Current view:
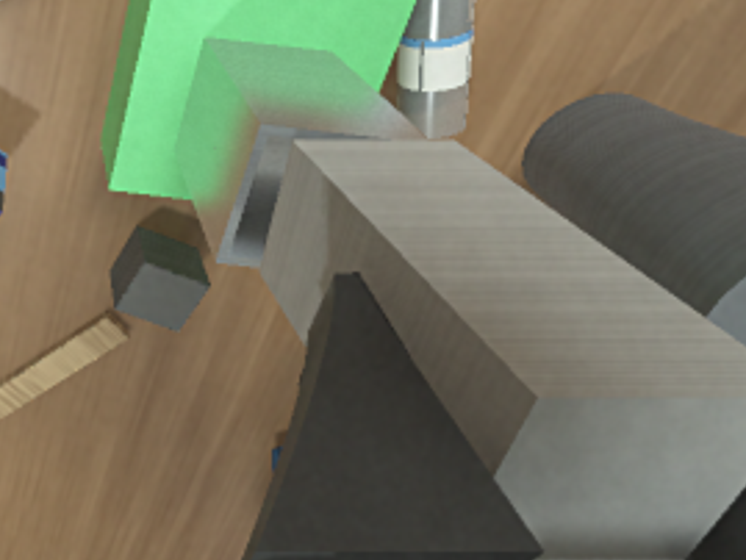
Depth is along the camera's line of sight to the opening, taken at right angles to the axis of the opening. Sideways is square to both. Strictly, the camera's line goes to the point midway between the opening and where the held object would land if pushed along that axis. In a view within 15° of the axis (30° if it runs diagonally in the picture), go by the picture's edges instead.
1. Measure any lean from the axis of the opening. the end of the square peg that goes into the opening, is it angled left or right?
left
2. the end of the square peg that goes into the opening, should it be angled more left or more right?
right
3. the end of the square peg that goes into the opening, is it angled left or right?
left
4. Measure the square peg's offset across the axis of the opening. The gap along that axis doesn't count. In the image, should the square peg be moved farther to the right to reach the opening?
No
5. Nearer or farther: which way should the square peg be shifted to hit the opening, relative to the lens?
Farther
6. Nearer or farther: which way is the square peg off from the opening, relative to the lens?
Nearer
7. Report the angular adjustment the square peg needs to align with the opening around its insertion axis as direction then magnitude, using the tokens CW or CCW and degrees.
CW 5
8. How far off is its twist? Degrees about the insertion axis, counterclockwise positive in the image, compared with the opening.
+5
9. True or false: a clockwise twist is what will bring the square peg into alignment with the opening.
True
